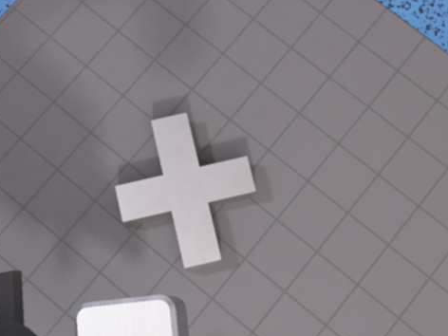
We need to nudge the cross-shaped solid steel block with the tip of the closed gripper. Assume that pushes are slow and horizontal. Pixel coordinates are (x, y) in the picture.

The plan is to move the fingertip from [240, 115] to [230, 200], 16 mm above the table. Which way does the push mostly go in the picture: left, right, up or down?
down

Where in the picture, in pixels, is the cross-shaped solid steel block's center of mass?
[185, 191]

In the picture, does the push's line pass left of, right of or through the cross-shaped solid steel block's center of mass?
Right of it

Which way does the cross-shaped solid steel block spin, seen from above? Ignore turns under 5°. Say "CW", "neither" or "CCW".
CW
